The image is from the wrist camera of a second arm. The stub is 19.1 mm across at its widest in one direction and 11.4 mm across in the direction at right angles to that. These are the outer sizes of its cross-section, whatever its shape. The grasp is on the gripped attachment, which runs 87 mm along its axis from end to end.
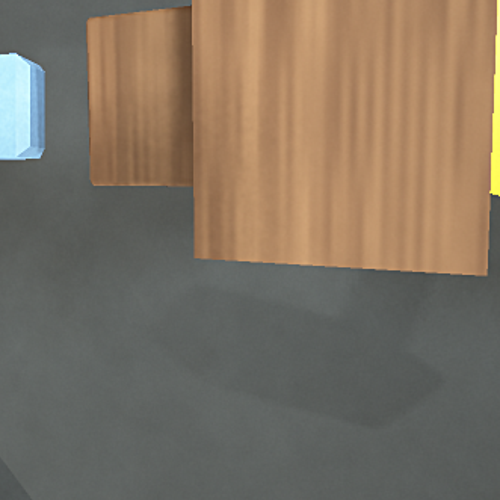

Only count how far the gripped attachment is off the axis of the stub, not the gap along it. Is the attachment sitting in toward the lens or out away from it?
in
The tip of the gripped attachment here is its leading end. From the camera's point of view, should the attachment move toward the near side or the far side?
Toward the far side.
